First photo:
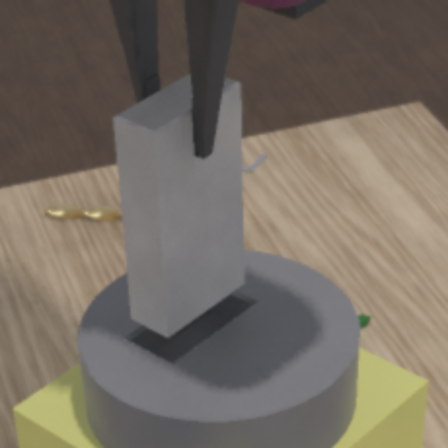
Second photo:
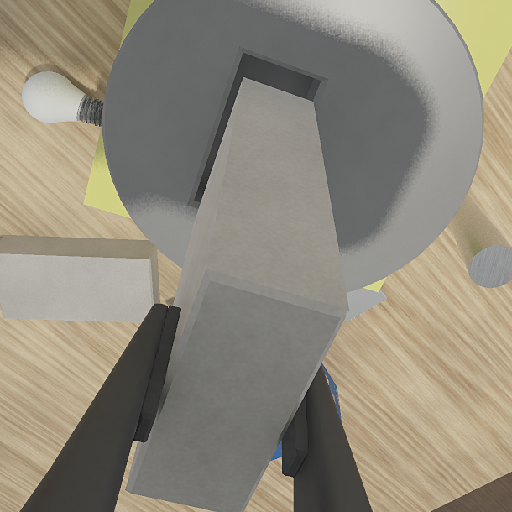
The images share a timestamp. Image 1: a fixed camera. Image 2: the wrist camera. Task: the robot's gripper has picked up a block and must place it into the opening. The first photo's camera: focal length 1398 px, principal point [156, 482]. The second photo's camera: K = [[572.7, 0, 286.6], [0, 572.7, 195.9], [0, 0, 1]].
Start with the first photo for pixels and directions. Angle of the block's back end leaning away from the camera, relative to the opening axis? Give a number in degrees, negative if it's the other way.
-0.1
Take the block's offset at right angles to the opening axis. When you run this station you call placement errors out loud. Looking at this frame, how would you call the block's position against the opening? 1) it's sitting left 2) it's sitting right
1
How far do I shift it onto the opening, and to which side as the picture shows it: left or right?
1.0 mm to the right
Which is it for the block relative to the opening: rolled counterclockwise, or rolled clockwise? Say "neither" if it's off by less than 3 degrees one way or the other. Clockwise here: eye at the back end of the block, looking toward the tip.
neither
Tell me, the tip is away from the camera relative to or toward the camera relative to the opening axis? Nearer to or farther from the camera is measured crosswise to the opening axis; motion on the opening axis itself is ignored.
Toward
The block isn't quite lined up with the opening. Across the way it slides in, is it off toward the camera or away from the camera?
toward
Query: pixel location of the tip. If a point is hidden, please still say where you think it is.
[188, 302]
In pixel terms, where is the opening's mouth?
[191, 319]
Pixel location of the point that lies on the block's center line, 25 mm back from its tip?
[185, 249]
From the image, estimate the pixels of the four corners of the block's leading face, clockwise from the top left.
[134, 320], [208, 269], [241, 285], [167, 337]
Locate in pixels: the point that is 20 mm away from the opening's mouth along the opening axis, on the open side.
[189, 278]
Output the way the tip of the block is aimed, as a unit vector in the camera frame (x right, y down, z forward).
[0.06, 0.73, 0.69]
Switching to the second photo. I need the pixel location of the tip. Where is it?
[251, 162]
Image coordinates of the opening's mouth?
[254, 145]
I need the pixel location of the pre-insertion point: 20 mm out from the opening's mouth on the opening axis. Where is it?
[251, 174]
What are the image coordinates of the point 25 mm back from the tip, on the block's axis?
[247, 204]
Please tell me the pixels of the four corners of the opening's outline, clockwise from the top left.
[242, 53], [321, 82], [264, 224], [193, 202]
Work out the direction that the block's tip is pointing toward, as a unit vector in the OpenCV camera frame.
[-0.01, -0.46, 0.89]
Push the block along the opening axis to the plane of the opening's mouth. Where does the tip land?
[252, 149]
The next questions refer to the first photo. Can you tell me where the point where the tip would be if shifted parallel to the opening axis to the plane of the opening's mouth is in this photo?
[189, 321]
